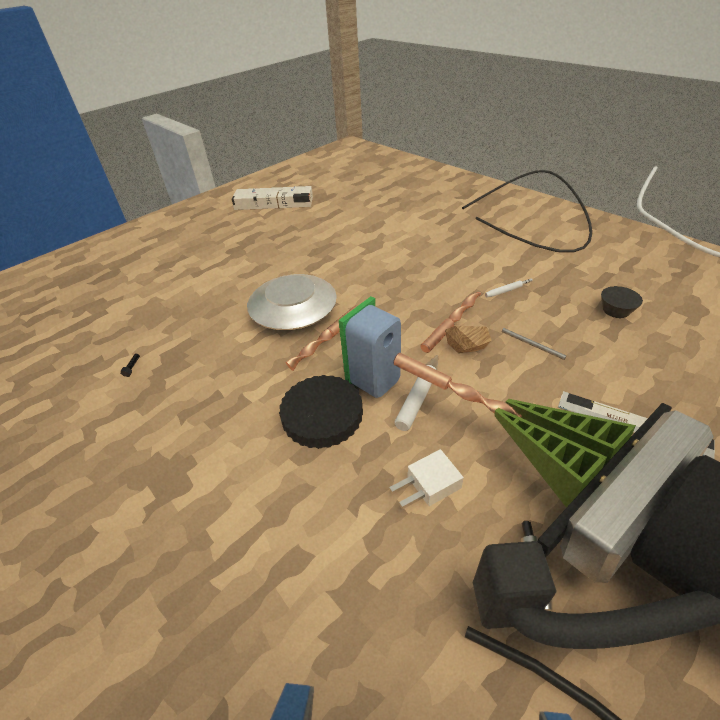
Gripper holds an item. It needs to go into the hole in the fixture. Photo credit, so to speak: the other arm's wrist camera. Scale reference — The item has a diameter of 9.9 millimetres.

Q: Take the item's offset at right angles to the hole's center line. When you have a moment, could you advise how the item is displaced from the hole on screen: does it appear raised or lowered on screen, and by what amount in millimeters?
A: Lowered, 9 mm

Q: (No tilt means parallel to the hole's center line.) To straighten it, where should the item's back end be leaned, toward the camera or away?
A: It should be leaned toward the camera.

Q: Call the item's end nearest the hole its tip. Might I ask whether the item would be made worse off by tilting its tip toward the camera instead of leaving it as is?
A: Yes

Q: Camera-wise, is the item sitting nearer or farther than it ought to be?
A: farther

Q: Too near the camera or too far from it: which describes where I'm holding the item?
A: Too far from it.
